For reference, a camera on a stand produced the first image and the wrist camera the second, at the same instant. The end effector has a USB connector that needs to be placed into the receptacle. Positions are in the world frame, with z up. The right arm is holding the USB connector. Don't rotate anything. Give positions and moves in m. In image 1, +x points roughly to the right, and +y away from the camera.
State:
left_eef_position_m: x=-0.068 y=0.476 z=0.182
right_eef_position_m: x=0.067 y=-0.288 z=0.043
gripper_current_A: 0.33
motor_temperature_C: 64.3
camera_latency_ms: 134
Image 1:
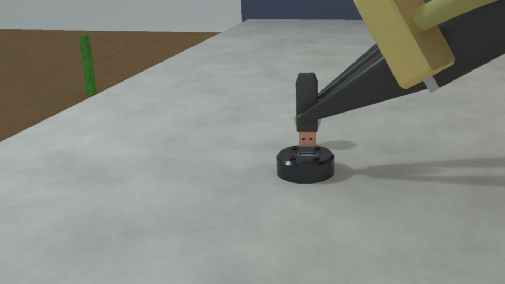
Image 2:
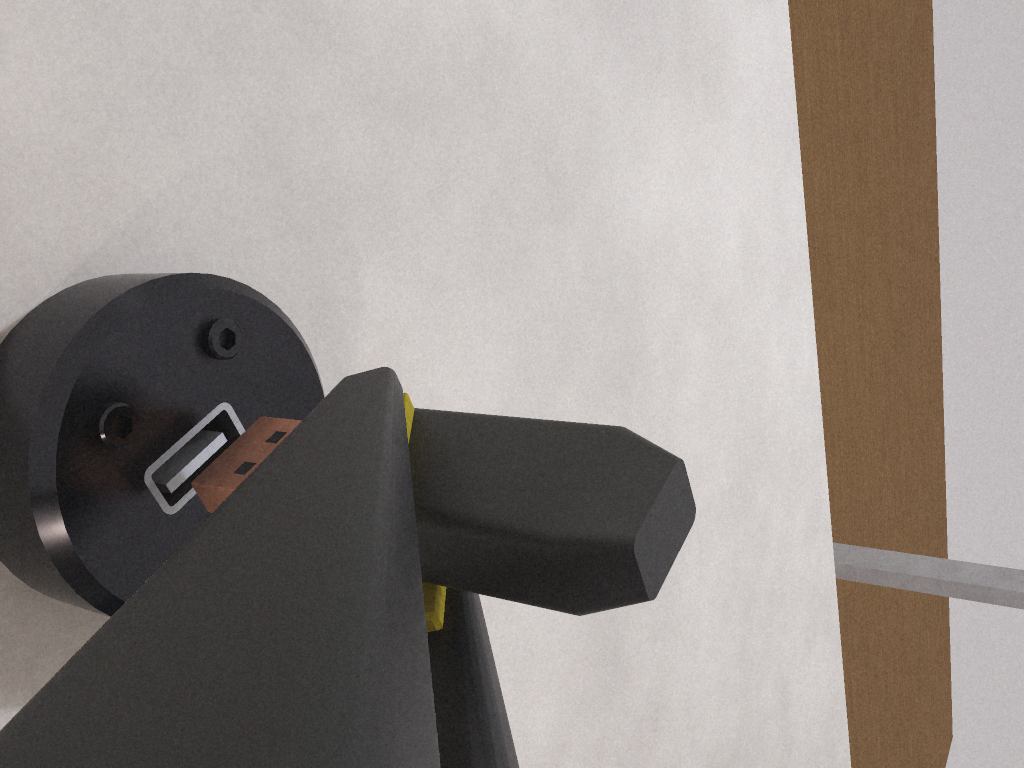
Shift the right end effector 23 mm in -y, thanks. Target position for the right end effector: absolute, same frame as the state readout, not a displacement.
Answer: x=0.067 y=-0.311 z=0.043
